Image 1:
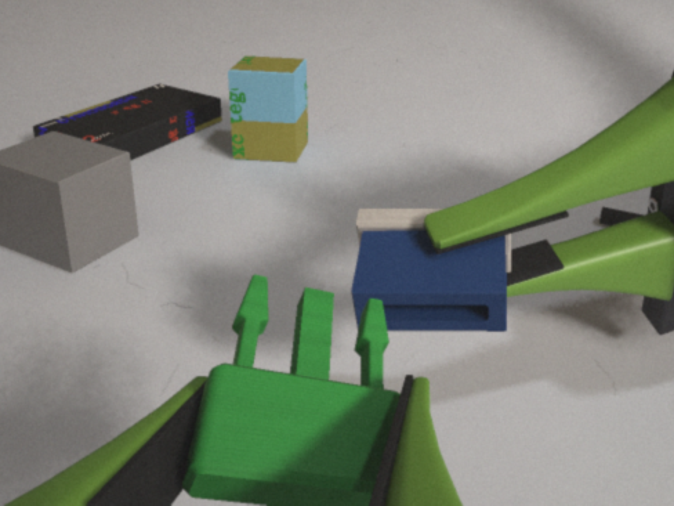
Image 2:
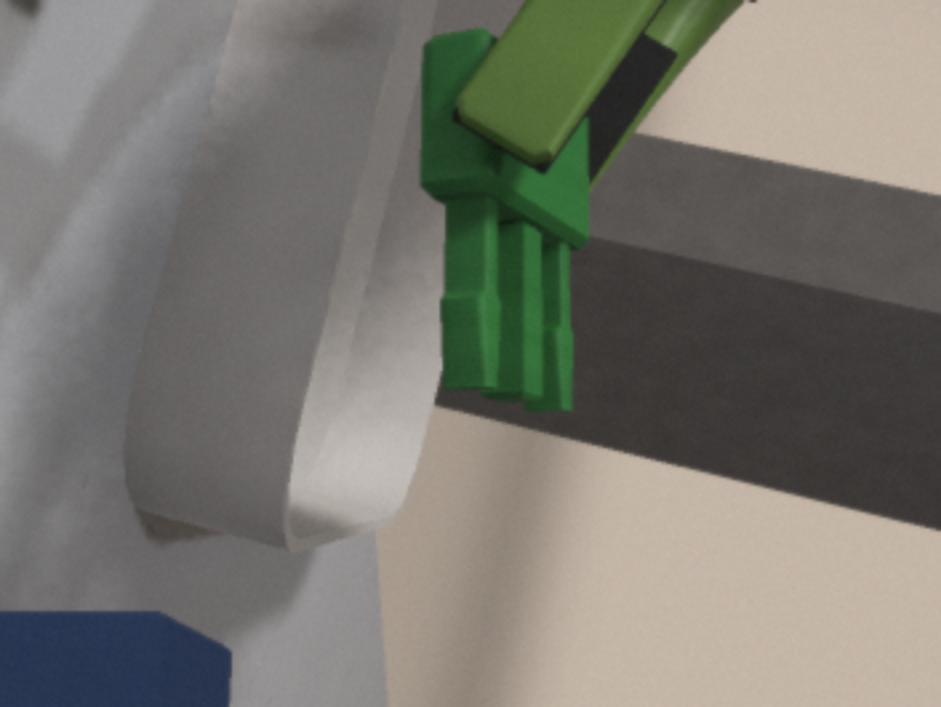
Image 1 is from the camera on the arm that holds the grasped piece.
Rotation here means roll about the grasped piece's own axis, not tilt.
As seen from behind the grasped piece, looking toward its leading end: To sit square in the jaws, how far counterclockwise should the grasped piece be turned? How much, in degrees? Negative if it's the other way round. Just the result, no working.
+25
